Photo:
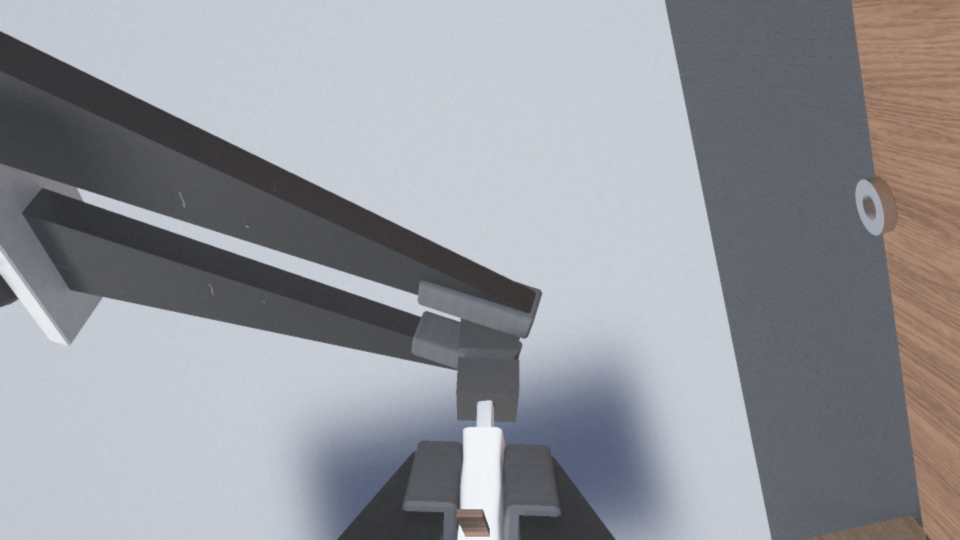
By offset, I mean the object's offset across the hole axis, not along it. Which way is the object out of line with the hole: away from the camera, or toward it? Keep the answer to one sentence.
It is out of line toward the camera.
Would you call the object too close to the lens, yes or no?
Yes
